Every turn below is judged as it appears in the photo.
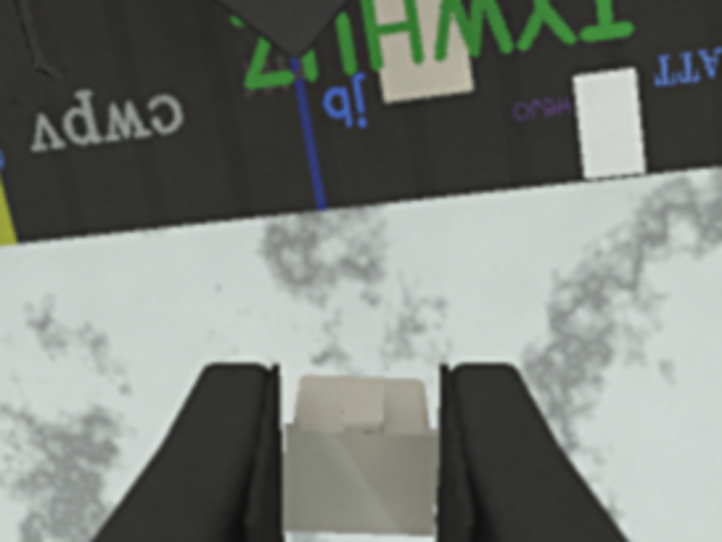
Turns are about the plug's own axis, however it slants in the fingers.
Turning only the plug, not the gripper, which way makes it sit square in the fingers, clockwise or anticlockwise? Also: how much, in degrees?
Anticlockwise, 2 degrees
